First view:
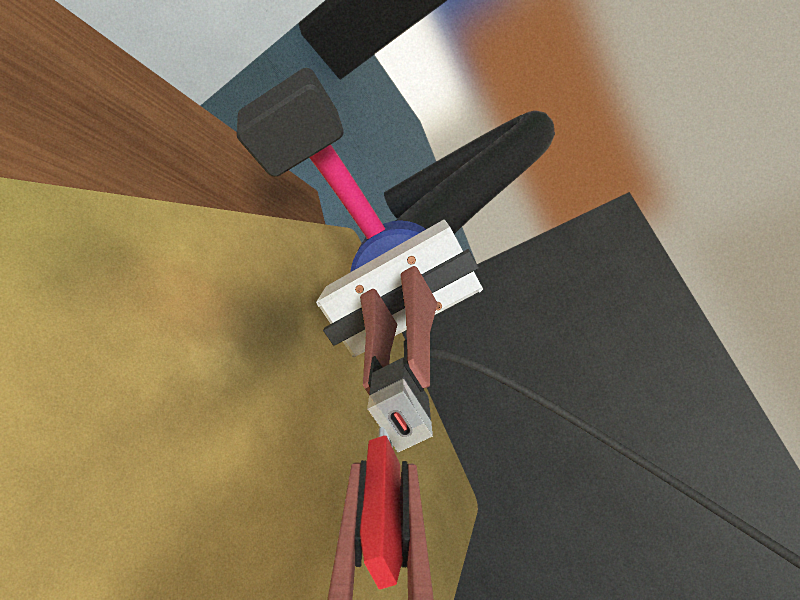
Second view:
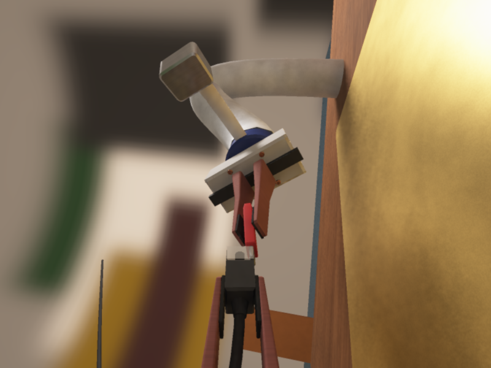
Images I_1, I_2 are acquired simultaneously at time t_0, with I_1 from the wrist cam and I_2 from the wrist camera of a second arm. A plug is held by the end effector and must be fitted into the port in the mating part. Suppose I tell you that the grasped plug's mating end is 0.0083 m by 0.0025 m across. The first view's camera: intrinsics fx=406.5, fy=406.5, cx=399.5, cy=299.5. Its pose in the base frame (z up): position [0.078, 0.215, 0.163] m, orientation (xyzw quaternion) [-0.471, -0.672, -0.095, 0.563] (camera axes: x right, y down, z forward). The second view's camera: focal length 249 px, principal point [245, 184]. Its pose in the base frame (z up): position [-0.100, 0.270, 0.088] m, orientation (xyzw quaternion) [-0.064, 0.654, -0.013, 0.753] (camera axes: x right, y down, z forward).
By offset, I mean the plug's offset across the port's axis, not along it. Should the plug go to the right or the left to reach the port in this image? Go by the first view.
The right

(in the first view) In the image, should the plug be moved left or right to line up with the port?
Right

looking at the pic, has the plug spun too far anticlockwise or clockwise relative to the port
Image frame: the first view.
clockwise

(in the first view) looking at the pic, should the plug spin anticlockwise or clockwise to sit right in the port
anticlockwise

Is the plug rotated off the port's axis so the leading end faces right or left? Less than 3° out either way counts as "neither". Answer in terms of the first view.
neither

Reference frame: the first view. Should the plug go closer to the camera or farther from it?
Closer

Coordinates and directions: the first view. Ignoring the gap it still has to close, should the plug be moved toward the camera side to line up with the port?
Yes

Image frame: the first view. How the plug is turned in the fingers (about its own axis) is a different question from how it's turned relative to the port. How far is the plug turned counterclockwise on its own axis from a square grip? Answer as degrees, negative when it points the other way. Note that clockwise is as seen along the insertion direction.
23

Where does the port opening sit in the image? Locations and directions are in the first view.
[400, 423]

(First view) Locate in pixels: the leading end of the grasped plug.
[385, 437]

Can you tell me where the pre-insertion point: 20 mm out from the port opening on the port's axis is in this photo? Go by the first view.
[399, 470]

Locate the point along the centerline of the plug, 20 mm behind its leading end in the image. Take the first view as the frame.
[383, 485]

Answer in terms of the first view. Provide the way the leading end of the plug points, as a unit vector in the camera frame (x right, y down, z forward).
[-0.01, -0.32, 0.95]

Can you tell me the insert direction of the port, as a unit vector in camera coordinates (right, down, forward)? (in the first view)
[0.01, -0.32, 0.95]

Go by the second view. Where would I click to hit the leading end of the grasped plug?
[252, 261]

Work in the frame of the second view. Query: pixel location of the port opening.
[239, 258]

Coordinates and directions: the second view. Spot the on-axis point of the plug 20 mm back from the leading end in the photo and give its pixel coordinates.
[250, 234]

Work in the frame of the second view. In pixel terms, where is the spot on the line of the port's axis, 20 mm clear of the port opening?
[239, 231]

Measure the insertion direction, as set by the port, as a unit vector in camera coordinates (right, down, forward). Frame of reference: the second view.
[0.02, 0.53, -0.85]

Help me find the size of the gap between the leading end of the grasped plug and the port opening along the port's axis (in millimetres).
0

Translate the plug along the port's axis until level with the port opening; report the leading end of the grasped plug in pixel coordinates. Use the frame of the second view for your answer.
[252, 261]

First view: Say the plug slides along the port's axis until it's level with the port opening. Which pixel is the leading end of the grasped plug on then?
[385, 437]

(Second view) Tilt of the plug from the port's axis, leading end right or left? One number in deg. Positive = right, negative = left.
1

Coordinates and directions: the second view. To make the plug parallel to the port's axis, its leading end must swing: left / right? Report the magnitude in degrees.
1° left

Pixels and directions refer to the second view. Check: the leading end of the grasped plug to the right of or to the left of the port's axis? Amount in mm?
6 mm right

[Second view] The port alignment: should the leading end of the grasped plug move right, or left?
Left
